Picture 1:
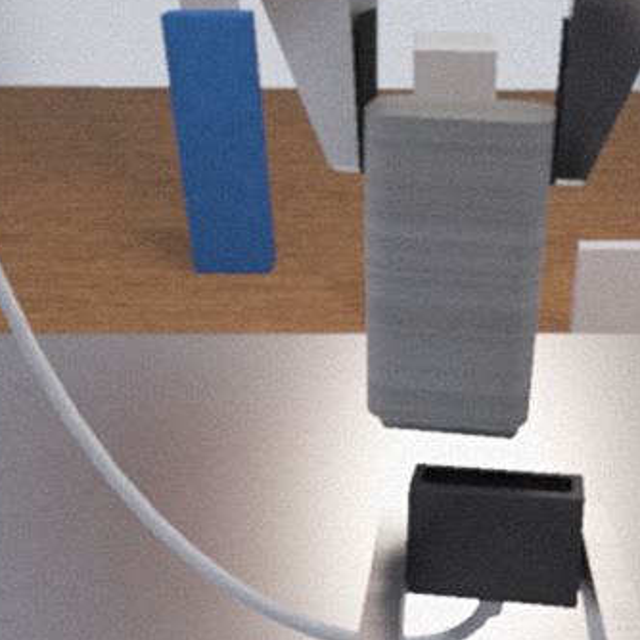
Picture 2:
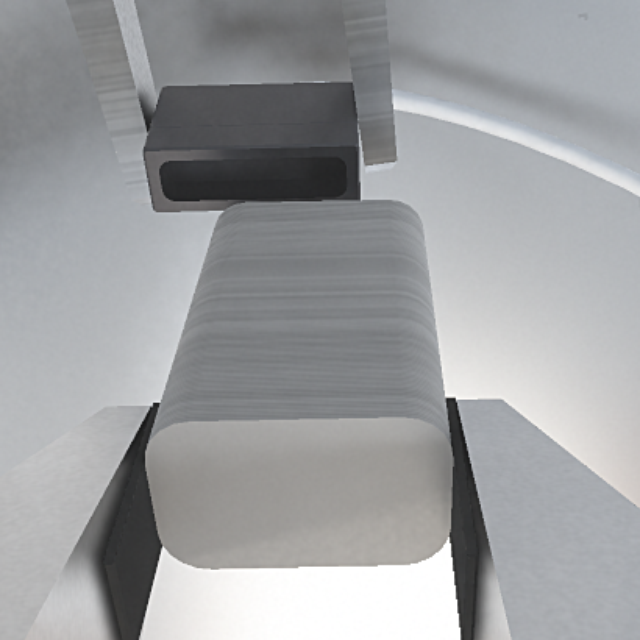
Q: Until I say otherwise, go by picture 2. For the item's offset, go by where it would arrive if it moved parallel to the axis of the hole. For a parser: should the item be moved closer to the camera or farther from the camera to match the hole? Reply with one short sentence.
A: It should be moved closer to the camera.
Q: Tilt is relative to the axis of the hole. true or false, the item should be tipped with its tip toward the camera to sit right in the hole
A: true
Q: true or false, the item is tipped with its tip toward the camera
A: false
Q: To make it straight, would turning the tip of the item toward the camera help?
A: Yes
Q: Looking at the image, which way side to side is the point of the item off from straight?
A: Right
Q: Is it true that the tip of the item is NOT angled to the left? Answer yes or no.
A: yes
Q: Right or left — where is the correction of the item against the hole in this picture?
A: Left
